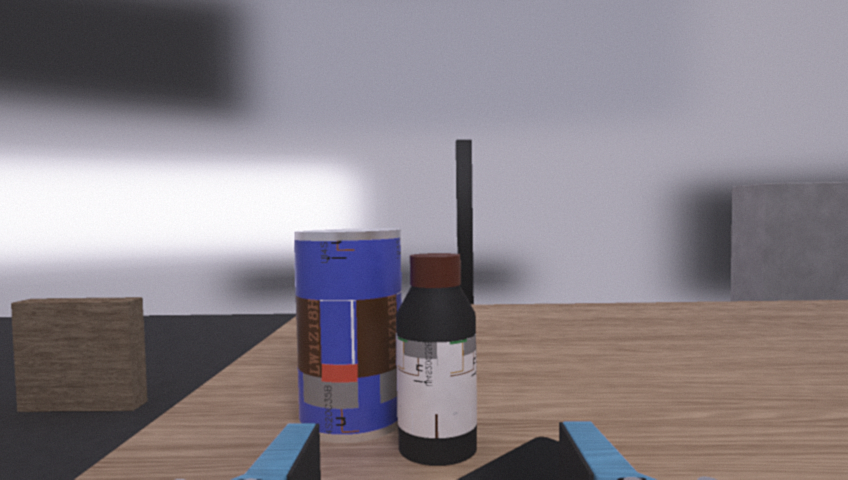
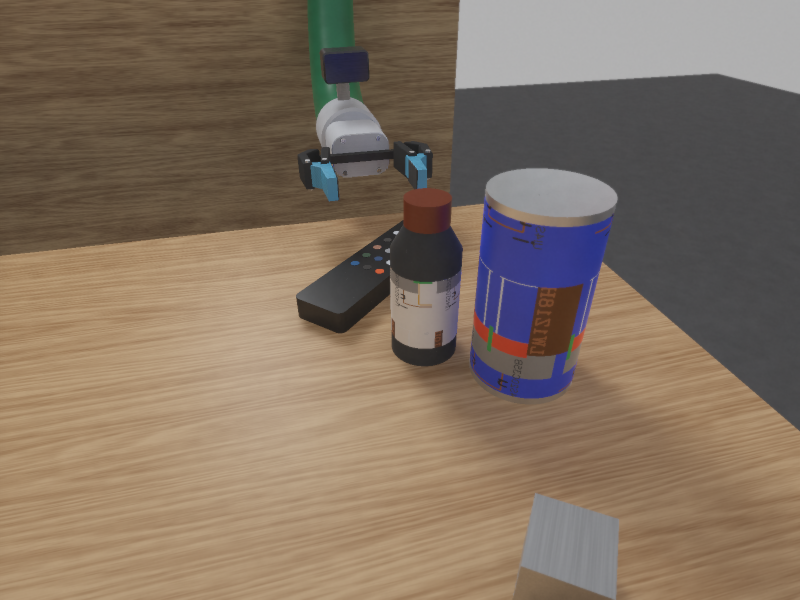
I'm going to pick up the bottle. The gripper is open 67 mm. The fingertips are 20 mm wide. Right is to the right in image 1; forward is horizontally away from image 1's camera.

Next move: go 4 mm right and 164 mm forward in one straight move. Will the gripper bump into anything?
Yes
